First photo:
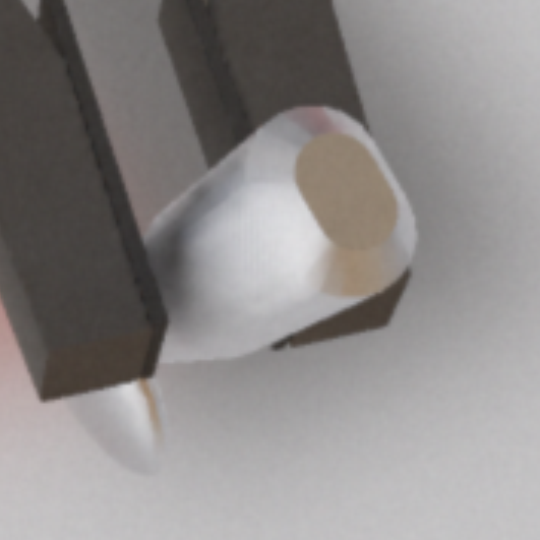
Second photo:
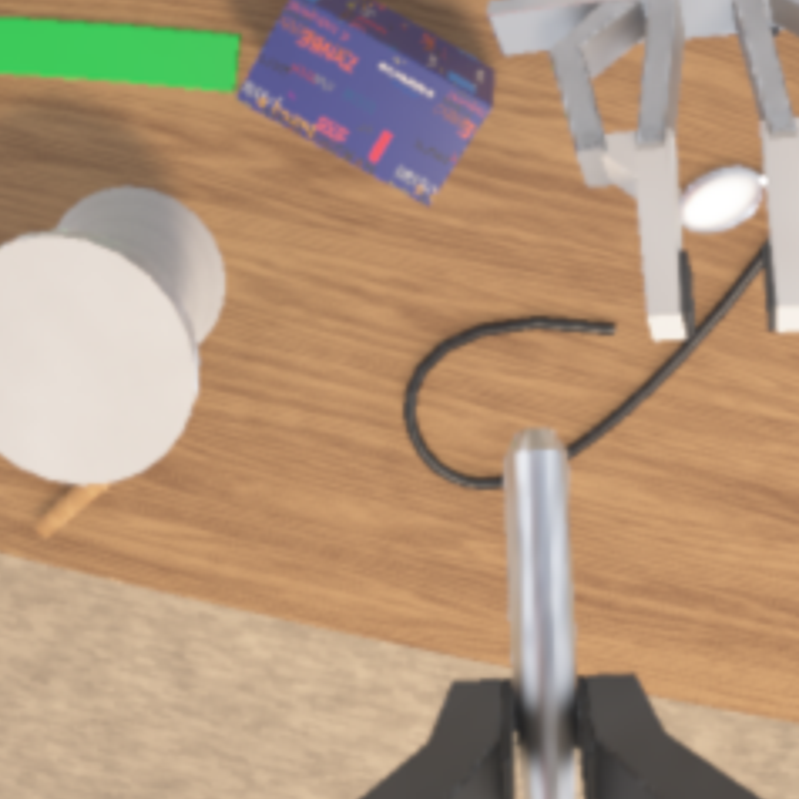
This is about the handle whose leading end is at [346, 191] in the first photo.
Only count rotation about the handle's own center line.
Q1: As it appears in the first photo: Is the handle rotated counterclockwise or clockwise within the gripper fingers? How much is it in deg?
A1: counterclockwise, 15°

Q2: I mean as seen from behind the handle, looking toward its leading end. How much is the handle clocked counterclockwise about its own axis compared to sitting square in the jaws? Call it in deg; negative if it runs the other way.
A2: -15
